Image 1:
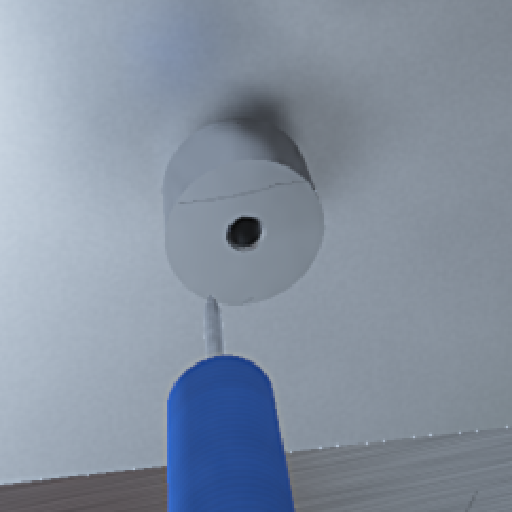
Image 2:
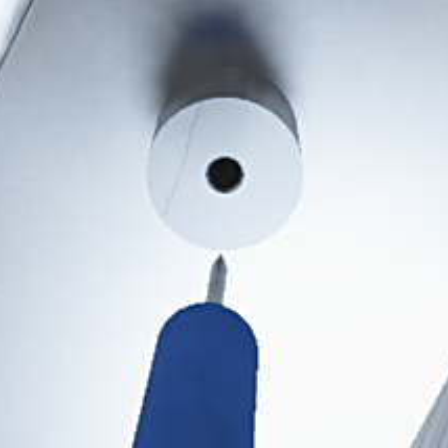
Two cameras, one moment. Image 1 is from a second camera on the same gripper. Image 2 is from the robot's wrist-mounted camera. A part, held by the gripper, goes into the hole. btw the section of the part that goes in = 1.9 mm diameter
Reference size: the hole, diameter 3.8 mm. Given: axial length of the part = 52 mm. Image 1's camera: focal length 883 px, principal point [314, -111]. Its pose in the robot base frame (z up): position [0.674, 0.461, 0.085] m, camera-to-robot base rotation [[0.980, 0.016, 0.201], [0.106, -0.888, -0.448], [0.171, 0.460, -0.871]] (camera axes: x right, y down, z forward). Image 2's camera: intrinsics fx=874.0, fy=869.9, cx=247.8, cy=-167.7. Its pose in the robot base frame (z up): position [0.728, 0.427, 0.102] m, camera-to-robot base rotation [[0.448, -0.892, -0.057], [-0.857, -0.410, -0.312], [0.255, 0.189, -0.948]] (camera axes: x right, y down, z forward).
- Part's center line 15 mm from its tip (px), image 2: [207, 347]
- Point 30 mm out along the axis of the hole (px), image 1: [291, 447]
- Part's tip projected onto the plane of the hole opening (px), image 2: [223, 217]
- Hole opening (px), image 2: [224, 174]
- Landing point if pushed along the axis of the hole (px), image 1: [204, 252]
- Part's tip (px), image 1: [210, 295]
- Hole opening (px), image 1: [246, 233]
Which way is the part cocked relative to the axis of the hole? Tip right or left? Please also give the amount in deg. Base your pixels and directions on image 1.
1 deg right
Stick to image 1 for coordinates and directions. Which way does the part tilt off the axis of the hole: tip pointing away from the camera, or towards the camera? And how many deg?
3 deg away
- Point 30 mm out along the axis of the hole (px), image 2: [214, 348]
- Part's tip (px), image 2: [221, 253]
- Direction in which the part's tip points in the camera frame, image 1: [-0.17, -0.15, 0.97]
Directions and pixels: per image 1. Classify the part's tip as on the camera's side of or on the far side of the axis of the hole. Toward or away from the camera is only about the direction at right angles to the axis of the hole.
Far side
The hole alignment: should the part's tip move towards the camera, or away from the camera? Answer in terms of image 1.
Towards
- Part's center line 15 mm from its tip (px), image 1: [220, 399]
